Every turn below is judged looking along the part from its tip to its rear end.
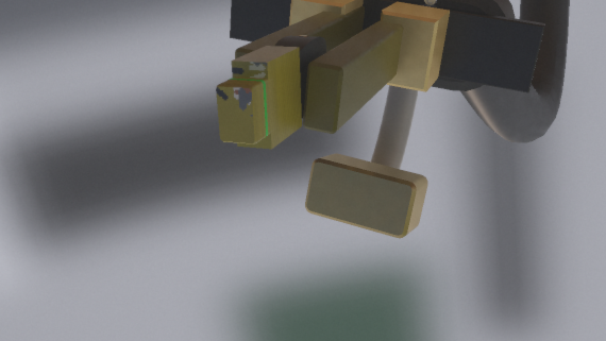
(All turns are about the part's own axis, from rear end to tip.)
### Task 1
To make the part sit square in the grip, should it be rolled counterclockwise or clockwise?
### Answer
clockwise
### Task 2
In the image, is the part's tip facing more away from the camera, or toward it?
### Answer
toward
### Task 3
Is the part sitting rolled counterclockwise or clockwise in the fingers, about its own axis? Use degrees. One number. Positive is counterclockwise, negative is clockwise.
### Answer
8
